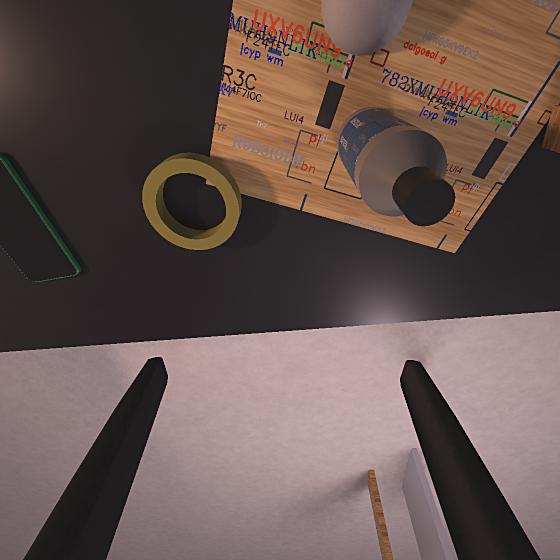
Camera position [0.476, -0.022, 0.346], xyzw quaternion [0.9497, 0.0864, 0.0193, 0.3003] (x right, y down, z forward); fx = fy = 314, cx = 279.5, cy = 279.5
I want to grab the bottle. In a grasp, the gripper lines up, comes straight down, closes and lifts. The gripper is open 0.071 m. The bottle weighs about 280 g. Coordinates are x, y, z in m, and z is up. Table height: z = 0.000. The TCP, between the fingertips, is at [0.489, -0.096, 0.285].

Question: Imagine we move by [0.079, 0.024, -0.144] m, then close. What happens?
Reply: It's held firmly, and lifts cleanly.

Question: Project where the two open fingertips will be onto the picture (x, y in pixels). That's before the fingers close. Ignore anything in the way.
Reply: [355, 183] and [464, 183]

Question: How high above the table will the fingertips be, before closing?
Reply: 0.141 m

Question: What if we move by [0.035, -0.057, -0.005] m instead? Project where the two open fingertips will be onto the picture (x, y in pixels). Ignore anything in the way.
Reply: [256, 454] and [423, 457]

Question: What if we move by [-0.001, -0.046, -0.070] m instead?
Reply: [205, 320] and [330, 321]

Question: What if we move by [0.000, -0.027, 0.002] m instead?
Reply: [166, 421] and [373, 424]

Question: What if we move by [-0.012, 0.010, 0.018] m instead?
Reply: [89, 394] and [393, 398]
